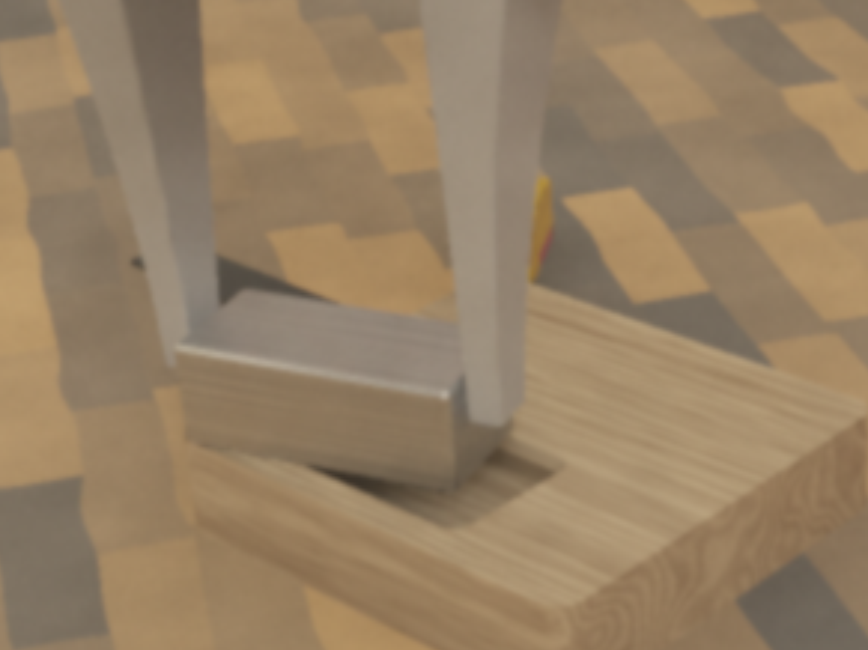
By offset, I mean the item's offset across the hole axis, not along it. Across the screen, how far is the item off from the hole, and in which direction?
8 mm to the left
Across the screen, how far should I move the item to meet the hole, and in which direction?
8 mm to the right
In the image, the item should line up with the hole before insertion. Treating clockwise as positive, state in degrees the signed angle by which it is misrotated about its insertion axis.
-17.9°
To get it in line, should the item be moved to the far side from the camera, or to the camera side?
To the camera side, 5 mm.
